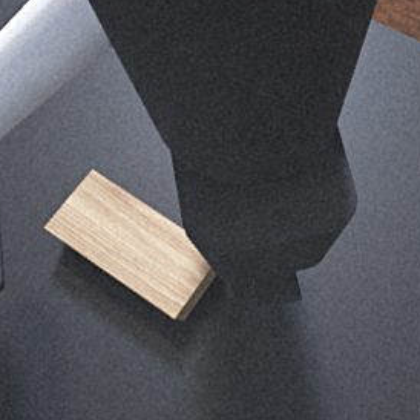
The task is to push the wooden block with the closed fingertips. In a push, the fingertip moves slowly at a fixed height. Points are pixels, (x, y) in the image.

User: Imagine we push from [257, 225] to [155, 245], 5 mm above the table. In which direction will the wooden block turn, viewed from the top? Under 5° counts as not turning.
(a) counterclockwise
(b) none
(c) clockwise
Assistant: c
